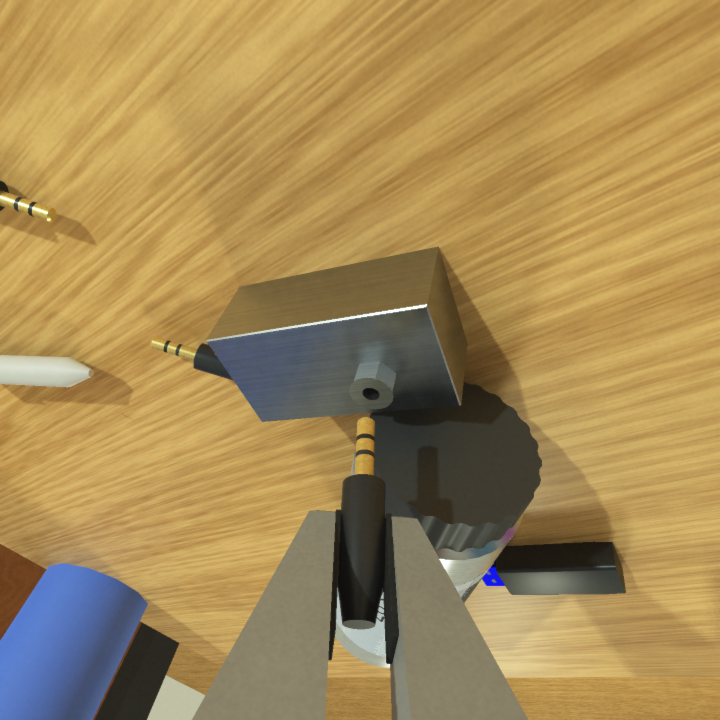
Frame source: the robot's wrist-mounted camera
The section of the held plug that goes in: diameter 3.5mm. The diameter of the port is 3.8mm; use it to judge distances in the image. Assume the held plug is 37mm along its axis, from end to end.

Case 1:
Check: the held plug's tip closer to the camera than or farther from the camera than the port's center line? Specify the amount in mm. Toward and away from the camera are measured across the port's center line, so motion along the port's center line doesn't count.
Closer, 2.7 mm
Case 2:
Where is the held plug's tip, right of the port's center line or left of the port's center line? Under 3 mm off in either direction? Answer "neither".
neither
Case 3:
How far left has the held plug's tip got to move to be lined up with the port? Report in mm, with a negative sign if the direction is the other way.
0.5
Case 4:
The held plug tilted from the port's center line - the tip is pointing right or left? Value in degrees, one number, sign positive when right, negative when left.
-10.6
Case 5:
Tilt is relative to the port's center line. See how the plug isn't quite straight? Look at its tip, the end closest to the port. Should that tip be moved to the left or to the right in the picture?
Right
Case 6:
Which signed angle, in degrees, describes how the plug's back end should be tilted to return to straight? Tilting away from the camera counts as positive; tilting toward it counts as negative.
-3.2°
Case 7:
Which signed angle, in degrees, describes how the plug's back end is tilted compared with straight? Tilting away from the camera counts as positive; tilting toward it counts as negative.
+3.2°
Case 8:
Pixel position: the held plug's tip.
[366, 420]
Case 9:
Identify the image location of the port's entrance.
[371, 393]
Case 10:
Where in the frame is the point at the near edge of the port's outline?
[372, 388]
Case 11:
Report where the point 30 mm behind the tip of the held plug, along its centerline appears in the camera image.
[360, 574]
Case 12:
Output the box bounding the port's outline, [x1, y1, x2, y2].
[362, 387, 379, 399]
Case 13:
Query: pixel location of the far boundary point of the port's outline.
[369, 399]
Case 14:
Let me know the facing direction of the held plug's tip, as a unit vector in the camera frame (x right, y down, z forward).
[0.04, -0.75, 0.66]
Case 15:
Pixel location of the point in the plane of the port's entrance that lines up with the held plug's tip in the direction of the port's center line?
[375, 386]
